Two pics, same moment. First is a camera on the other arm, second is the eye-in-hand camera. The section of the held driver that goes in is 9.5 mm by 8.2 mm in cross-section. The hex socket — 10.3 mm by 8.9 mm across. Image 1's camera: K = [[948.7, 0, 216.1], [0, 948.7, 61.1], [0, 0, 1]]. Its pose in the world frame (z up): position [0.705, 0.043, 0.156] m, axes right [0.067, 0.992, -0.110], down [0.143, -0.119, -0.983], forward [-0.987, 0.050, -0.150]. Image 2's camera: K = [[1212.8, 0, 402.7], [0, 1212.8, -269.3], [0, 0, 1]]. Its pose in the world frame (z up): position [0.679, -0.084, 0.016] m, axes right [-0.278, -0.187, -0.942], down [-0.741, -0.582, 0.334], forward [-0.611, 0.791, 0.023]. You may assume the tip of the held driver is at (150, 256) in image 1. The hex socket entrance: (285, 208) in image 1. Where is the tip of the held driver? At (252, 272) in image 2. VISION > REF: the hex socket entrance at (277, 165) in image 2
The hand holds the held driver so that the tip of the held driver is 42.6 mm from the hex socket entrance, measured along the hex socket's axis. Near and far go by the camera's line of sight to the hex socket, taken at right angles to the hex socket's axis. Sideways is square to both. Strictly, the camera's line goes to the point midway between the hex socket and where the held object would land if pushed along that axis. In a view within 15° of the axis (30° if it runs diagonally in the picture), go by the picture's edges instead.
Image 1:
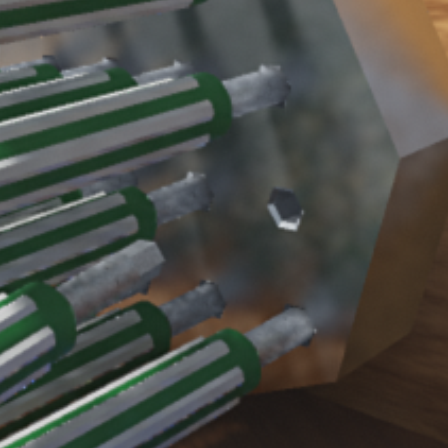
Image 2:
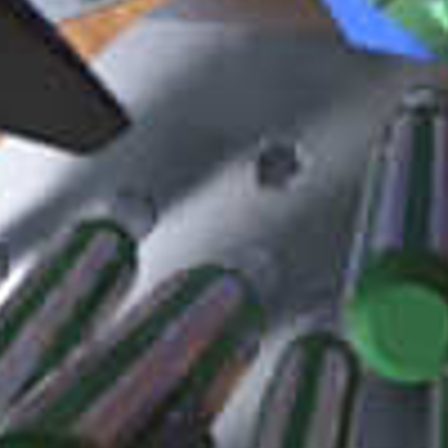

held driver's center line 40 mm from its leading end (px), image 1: (29, 329)
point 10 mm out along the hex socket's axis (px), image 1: (259, 219)
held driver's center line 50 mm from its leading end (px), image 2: (182, 352)
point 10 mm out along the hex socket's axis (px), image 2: (270, 181)
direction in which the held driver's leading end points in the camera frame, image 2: [0.07, 0.22, 0.97]
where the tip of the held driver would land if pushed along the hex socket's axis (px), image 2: (285, 190)
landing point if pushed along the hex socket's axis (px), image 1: (269, 205)

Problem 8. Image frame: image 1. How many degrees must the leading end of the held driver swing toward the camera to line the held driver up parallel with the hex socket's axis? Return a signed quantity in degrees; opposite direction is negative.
9

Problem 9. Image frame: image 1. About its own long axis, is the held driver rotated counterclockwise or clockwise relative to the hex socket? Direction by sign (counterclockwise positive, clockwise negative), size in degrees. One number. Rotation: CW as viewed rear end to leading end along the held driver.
-3

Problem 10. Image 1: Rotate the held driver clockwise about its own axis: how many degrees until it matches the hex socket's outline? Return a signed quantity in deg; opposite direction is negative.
-3

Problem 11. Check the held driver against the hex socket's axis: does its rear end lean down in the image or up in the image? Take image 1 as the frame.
down

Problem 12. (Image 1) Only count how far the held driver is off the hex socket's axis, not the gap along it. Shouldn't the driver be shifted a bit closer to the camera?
Yes

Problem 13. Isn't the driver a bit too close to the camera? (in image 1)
No

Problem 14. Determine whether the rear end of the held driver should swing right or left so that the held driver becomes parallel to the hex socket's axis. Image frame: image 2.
right

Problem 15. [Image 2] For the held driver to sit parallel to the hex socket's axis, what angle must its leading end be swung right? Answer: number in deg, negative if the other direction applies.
-6
